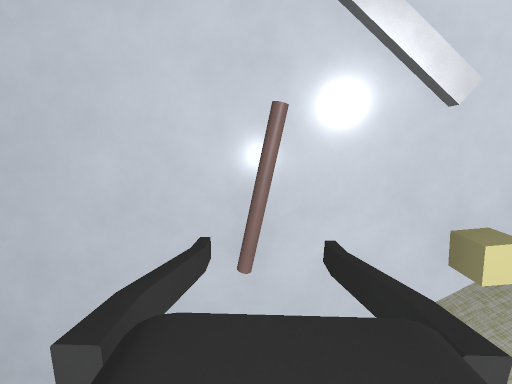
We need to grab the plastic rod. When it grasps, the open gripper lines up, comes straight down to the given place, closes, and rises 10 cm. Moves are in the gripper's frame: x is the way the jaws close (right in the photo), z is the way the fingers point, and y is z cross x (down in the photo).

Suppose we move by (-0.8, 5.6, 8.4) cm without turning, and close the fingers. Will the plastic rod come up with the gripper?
Yes
